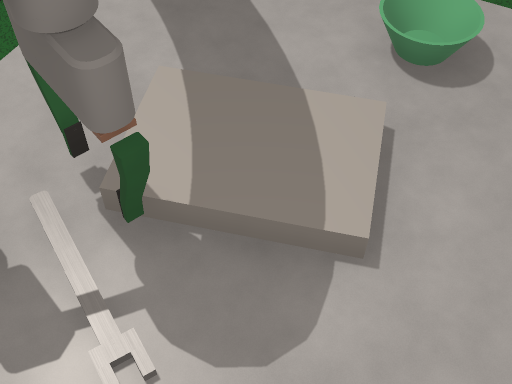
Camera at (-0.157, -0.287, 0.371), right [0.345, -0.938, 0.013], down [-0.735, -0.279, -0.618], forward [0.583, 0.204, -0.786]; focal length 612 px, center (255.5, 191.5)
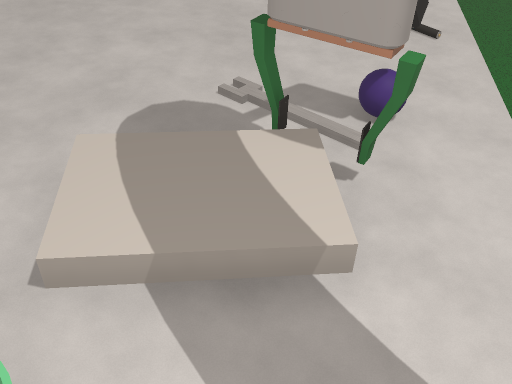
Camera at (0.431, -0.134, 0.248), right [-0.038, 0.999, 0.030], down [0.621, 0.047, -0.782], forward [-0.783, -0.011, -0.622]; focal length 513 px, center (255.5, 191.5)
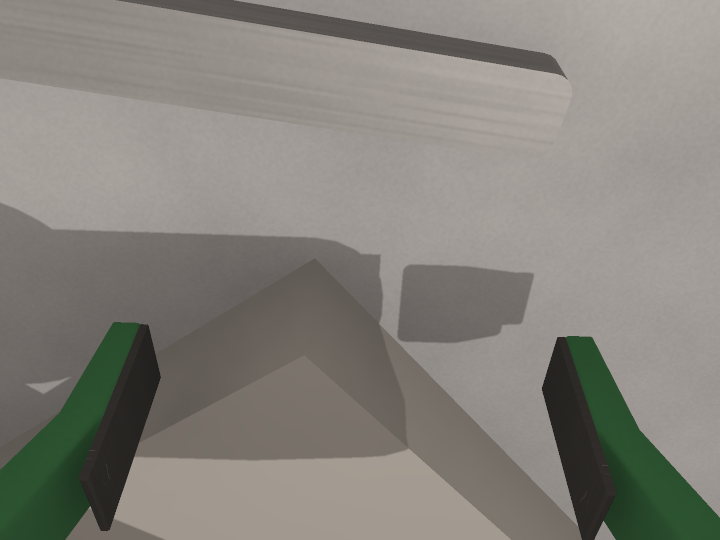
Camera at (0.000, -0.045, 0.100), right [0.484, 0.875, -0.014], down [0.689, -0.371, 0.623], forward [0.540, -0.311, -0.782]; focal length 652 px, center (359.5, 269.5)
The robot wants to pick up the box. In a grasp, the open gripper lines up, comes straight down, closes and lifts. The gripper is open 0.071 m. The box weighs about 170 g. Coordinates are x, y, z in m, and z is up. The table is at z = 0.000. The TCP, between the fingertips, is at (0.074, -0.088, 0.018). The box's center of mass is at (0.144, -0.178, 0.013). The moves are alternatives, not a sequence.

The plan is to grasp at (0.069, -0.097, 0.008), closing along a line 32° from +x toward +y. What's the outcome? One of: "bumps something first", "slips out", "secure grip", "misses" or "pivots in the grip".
slips out

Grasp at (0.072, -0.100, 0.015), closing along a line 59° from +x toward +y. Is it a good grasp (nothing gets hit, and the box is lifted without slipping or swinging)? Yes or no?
No
